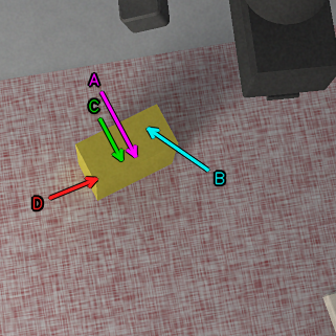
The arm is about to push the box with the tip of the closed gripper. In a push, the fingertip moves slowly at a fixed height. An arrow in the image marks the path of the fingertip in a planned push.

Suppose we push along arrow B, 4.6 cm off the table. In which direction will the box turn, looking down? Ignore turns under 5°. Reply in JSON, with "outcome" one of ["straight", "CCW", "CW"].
{"outcome": "CCW"}
